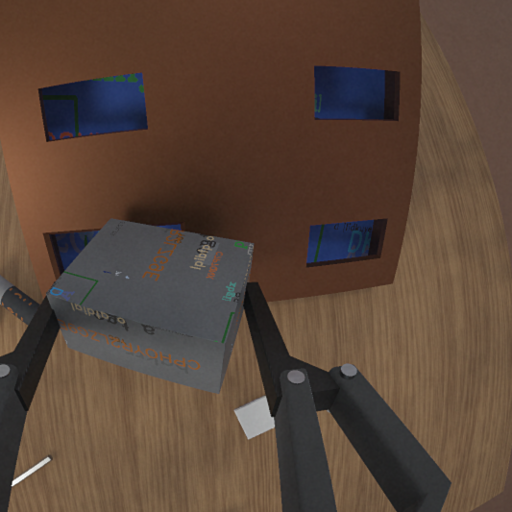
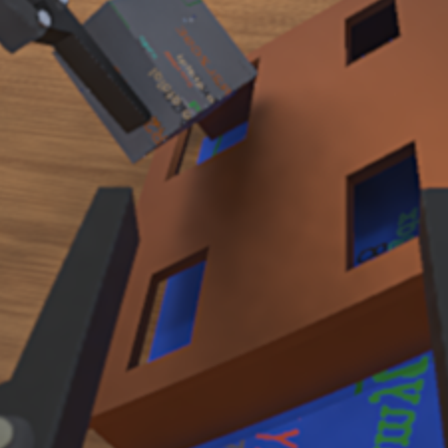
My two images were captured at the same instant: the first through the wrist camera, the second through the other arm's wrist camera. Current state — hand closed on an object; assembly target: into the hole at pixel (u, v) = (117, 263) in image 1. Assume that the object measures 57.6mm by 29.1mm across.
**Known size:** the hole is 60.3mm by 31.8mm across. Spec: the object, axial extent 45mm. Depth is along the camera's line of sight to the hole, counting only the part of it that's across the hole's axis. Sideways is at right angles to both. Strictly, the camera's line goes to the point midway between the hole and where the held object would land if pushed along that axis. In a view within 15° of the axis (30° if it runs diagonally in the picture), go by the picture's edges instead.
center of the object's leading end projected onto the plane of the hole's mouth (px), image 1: (179, 243)
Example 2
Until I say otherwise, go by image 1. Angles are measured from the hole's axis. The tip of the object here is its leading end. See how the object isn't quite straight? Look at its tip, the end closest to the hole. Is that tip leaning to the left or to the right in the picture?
Right
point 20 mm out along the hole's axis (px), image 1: (109, 288)
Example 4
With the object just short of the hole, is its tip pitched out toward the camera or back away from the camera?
Out toward the camera
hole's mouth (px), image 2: (215, 115)
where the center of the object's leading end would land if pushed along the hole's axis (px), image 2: (222, 145)
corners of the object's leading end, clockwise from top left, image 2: (133, 164), (193, 115), (258, 74), (204, 117)
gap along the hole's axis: 13.8 mm
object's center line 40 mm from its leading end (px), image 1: (138, 335)
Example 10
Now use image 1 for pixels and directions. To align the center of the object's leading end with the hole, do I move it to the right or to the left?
left
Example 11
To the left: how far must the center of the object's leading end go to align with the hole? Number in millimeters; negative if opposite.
25.9
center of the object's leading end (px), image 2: (199, 116)
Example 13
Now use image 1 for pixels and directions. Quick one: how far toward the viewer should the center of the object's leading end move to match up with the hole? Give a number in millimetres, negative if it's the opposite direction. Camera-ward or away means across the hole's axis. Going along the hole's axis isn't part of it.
-14.8
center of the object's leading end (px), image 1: (179, 259)
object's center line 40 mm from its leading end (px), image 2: (130, 24)
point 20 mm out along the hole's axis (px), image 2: (184, 75)
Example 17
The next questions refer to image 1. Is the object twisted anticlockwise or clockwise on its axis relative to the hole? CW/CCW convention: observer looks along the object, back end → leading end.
clockwise
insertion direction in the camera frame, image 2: [0.53, 0.77, 0.35]
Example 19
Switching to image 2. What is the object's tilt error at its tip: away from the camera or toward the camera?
The tip is off by 22° toward the camera.
